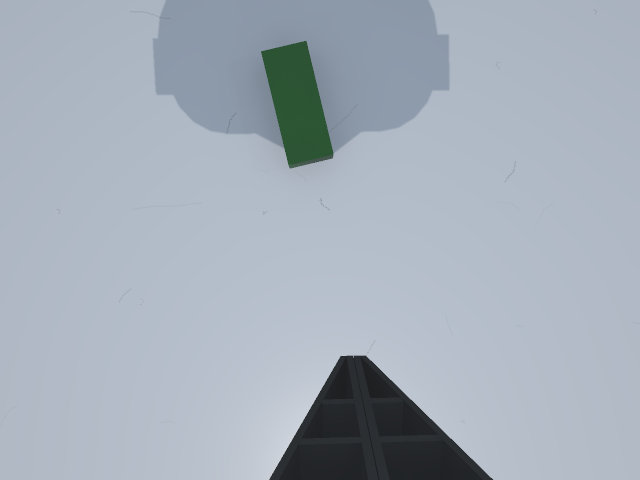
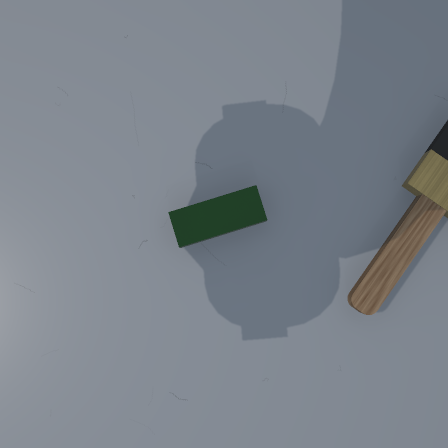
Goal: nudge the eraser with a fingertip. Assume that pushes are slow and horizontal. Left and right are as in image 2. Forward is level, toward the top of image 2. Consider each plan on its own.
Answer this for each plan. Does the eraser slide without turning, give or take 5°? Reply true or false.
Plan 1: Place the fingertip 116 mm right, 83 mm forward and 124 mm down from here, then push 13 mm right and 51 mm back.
false
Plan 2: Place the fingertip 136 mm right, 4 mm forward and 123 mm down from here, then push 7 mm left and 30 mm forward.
false
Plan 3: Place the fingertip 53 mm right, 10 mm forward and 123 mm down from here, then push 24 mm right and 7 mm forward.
true
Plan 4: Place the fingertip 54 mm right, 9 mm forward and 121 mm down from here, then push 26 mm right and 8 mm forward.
true
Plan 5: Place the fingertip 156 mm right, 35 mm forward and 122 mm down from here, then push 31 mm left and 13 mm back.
false
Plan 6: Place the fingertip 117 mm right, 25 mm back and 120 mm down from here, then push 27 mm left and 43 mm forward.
false
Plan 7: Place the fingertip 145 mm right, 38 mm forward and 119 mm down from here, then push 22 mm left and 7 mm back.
true
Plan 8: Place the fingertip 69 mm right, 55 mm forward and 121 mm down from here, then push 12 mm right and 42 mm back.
false
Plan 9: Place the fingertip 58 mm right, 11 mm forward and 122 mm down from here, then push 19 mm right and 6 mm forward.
true
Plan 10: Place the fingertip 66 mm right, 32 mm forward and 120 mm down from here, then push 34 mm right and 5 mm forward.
true
